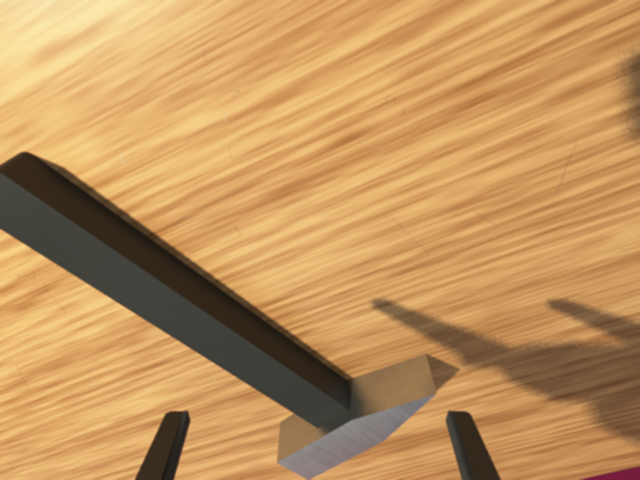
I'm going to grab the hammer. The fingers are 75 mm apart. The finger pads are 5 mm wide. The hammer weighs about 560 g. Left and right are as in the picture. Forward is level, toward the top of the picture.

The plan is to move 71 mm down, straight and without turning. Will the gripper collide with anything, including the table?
No

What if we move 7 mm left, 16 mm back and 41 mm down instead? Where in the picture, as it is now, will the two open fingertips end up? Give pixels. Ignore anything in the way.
(205, 347) and (395, 348)

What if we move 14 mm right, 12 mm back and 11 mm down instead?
(247, 407) and (474, 407)

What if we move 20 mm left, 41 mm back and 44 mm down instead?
(185, 382) and (359, 382)

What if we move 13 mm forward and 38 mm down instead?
(211, 296) and (425, 297)

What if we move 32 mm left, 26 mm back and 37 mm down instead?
(144, 373) and (332, 373)

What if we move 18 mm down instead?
(203, 367) and (432, 367)
